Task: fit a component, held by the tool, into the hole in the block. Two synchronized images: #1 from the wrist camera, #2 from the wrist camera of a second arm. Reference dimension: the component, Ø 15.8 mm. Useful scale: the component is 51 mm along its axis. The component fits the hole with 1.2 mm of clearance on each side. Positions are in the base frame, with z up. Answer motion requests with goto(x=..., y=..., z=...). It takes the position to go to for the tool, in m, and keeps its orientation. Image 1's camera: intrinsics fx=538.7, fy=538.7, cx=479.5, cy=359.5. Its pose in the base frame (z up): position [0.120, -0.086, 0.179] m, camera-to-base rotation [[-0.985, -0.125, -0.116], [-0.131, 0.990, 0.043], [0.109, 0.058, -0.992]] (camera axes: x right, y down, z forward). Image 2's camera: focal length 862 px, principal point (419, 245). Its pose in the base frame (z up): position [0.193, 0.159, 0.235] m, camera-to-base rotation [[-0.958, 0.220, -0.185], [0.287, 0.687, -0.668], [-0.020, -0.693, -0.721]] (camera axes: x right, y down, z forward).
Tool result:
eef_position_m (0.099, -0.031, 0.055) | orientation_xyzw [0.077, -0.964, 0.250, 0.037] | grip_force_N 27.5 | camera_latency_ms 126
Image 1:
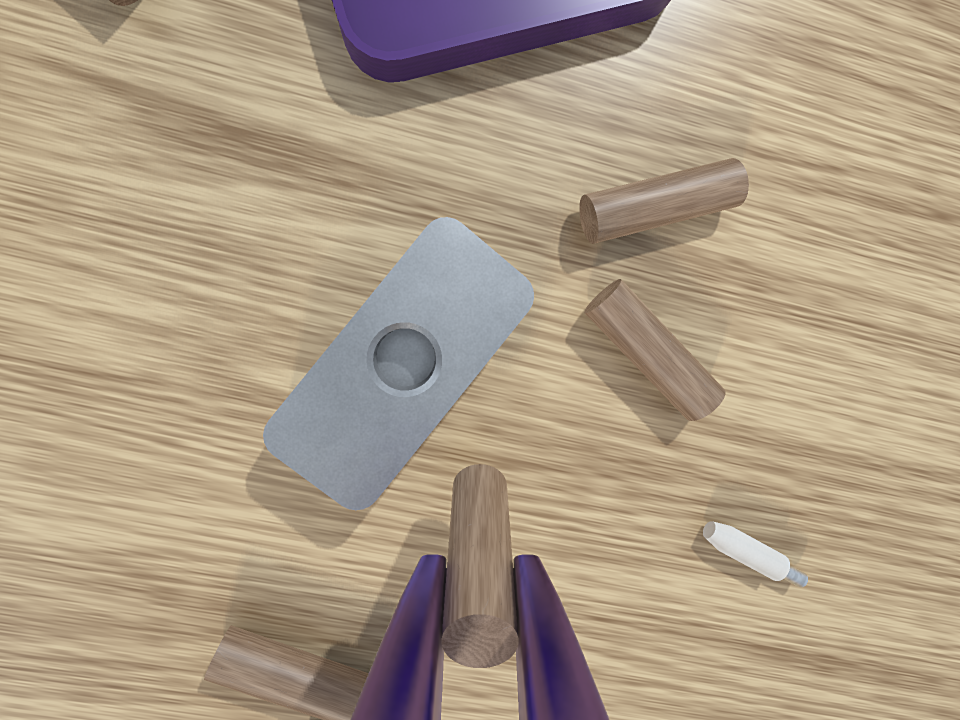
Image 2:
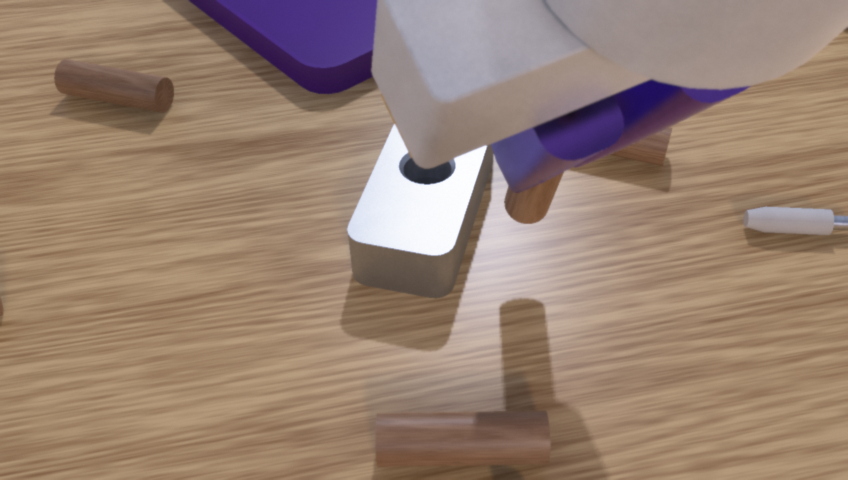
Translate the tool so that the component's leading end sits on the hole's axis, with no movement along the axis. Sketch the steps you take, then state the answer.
Now at (0.099, -0.031, 0.055)
Move by (0.026, -0.034, 0.000)
x: 0.099 + 0.026 = 0.125
y: -0.031 - 0.034 = -0.065
z: 0.055 + 0.000 = 0.055
=> goto(x=0.125, y=-0.065, z=0.055)
